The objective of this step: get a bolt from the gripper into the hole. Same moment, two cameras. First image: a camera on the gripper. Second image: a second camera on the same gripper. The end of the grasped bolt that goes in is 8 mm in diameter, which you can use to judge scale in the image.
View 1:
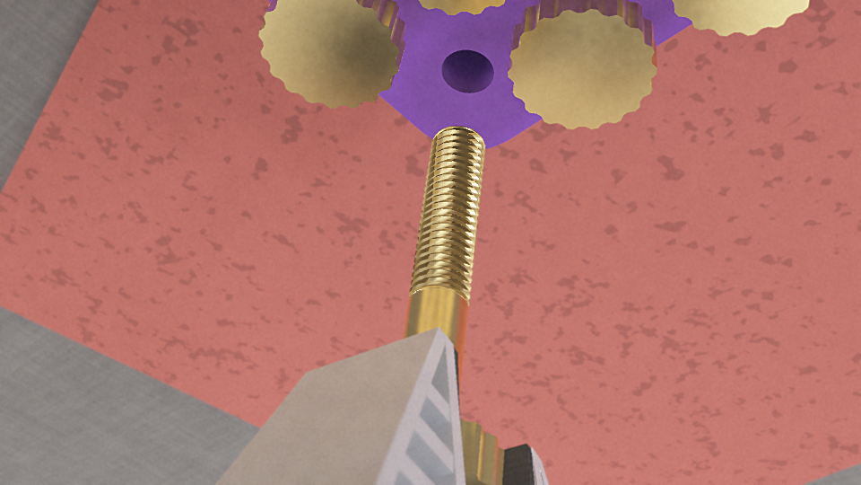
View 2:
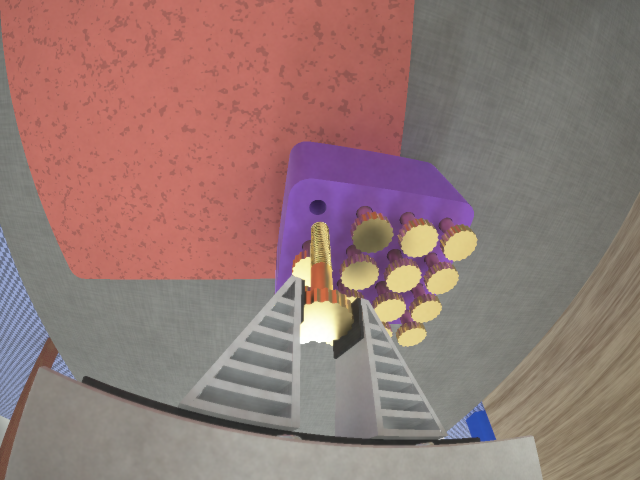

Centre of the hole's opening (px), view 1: (467, 71)
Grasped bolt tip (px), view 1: (458, 143)
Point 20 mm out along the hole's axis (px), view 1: (452, 154)
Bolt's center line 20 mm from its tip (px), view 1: (445, 248)
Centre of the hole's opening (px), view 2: (317, 207)
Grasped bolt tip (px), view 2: (319, 228)
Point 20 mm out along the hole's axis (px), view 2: (321, 230)
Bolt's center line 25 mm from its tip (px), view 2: (320, 263)
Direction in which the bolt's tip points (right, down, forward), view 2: [-0.02, -0.55, 0.83]
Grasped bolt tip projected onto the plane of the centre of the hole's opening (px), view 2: (317, 208)
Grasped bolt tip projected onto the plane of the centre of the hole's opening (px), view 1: (472, 70)

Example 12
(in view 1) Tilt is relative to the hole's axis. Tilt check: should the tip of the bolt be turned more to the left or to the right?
right

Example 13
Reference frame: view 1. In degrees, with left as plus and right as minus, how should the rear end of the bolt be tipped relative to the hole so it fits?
+2°

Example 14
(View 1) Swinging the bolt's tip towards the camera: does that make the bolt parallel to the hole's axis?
No
